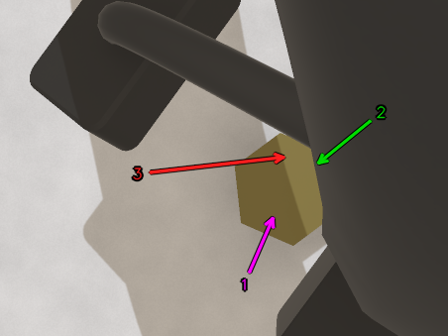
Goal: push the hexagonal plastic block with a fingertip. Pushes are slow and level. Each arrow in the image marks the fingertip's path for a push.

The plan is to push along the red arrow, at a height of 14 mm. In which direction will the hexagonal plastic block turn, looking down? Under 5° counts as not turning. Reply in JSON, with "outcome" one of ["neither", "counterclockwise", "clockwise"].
{"outcome": "clockwise"}

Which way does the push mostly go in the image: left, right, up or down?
right

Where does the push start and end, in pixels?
From (150, 172) to (283, 157)
